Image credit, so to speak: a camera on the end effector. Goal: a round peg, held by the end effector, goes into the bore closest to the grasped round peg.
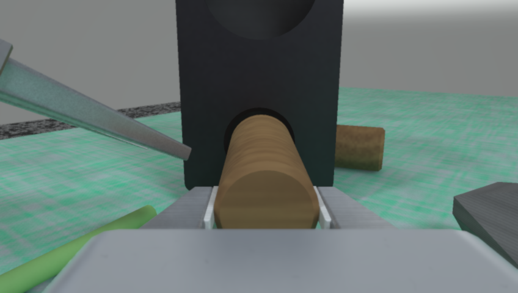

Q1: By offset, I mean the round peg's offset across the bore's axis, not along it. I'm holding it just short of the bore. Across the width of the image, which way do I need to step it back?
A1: To the left.
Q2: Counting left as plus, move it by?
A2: 1 mm
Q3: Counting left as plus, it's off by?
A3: -1 mm
